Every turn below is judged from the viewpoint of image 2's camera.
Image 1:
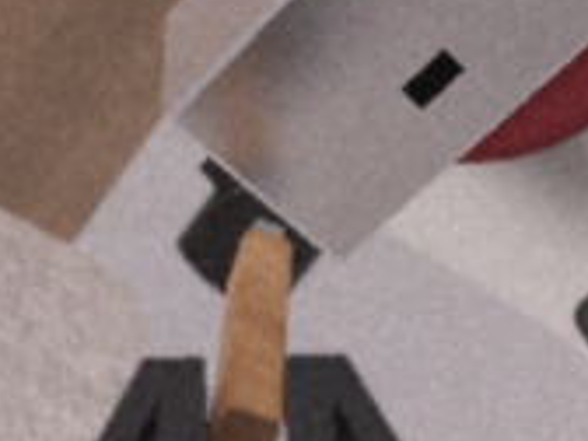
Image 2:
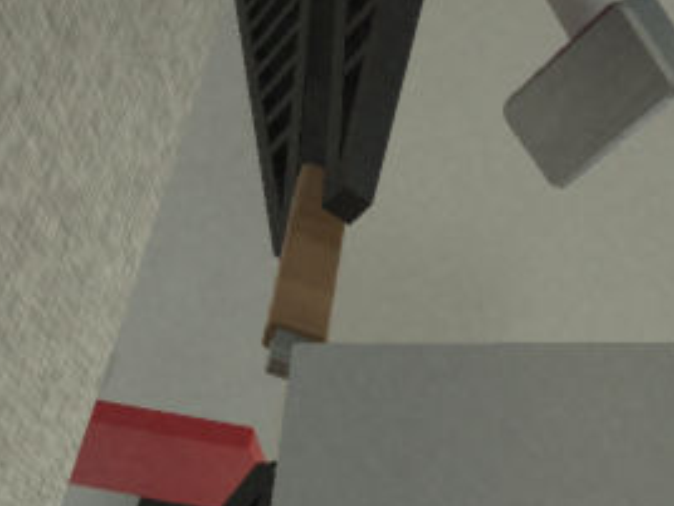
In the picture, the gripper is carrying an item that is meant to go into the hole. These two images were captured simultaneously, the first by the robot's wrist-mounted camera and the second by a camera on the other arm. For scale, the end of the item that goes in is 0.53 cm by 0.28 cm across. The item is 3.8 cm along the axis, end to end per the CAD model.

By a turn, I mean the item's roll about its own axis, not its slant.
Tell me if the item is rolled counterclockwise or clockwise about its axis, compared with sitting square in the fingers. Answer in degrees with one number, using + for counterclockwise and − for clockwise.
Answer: 18
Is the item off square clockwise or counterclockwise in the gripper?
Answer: counterclockwise
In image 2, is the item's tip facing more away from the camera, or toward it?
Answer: toward
